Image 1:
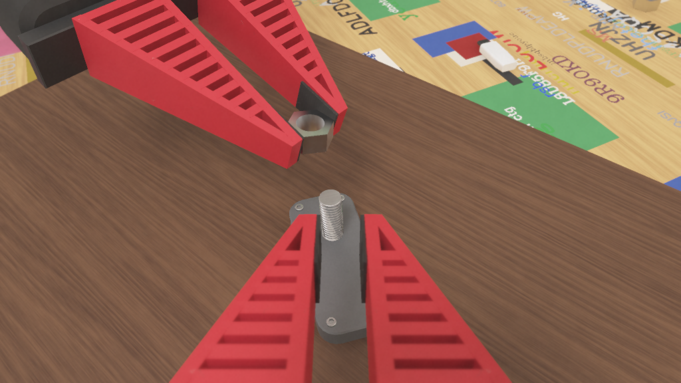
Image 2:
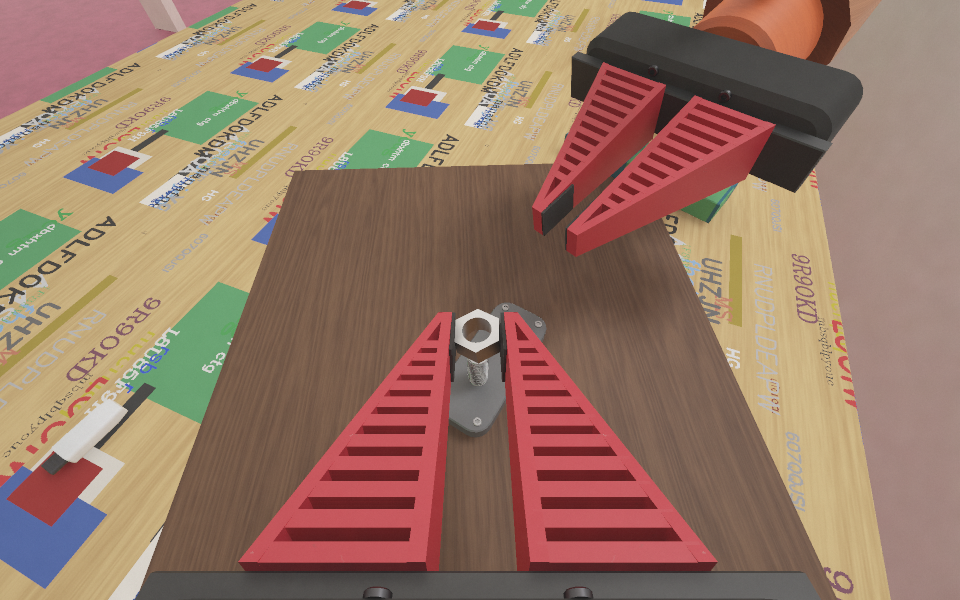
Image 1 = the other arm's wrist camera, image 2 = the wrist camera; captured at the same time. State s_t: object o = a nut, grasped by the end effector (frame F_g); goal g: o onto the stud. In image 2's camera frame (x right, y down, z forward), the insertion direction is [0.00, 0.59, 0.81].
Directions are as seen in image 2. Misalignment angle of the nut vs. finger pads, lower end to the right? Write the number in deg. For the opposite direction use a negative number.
6
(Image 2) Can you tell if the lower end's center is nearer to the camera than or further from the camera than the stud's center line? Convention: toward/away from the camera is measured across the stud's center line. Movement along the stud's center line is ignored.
Nearer
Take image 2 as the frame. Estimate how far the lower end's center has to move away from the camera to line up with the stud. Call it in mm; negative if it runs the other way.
8.6
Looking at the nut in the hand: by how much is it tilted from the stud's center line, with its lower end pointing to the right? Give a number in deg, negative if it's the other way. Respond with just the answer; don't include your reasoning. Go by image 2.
6
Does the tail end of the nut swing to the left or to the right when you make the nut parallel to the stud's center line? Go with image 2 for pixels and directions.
Right
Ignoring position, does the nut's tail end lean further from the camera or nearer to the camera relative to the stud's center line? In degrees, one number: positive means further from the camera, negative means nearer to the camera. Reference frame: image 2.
2
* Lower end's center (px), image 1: [309, 140]
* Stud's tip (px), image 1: [330, 197]
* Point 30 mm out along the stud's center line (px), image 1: [326, 143]
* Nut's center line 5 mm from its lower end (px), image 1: [310, 130]
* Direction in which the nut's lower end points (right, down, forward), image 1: [-0.06, 0.72, 0.69]
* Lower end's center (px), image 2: [479, 341]
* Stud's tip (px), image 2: [477, 354]
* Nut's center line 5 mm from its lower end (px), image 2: [477, 334]
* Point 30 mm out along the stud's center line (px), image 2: [477, 318]
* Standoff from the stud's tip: 26.9 mm
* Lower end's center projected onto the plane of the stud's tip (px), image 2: [479, 372]
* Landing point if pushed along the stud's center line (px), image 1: [314, 188]
